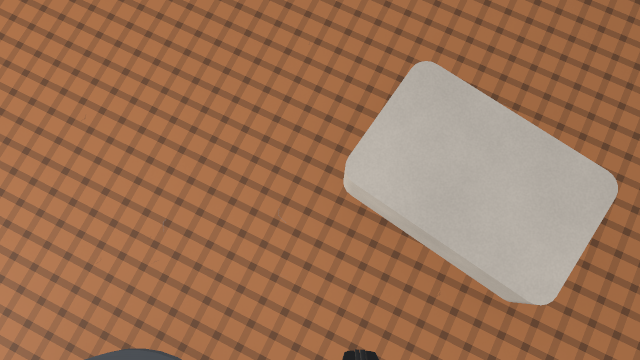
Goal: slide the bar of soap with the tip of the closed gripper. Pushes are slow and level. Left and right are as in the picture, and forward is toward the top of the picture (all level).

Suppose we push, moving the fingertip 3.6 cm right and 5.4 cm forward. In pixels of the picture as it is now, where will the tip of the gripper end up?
(461, 195)

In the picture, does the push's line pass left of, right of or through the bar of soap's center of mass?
Through it

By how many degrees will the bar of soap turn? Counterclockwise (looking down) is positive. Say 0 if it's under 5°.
0
